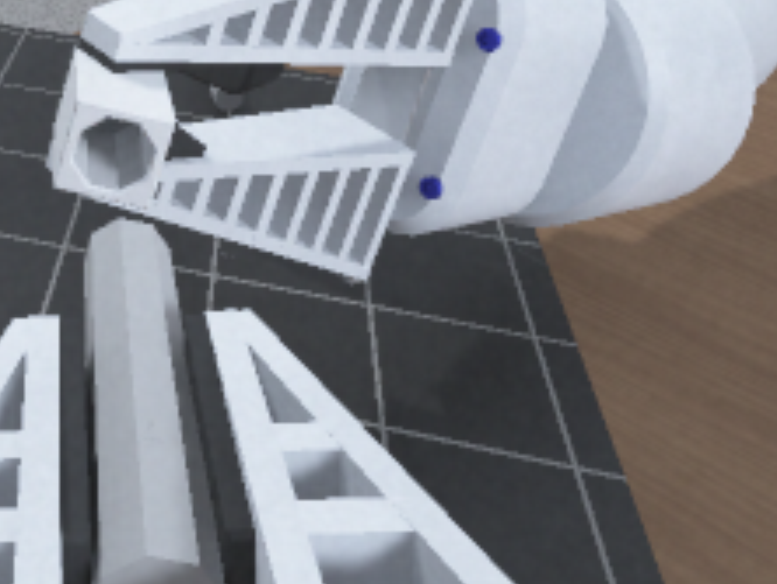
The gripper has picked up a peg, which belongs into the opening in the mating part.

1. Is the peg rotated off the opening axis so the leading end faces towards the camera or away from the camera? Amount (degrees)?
0.6° away
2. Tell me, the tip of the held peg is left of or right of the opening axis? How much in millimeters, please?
0.4 mm right
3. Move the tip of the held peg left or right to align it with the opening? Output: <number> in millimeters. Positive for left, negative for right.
0.4
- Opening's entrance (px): (113, 155)
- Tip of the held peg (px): (126, 256)
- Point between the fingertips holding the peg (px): (133, 353)
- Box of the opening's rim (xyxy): [74, 119, 152, 191]
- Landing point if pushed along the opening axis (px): (116, 157)
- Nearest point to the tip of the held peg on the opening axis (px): (123, 253)
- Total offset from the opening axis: 0.6 mm
